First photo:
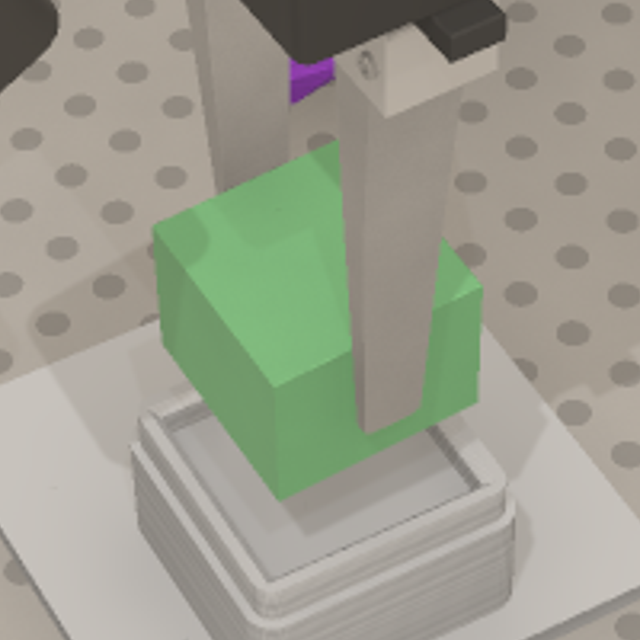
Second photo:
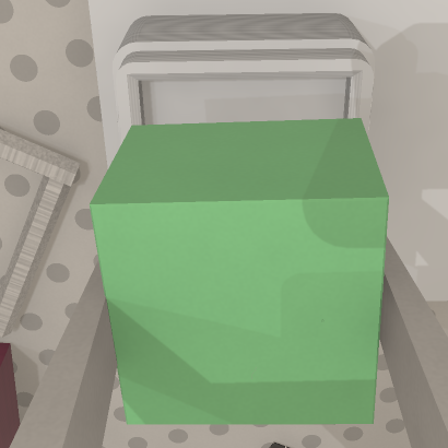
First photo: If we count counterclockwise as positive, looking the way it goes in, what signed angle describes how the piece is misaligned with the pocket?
2°
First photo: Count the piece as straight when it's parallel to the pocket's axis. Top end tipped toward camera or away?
toward
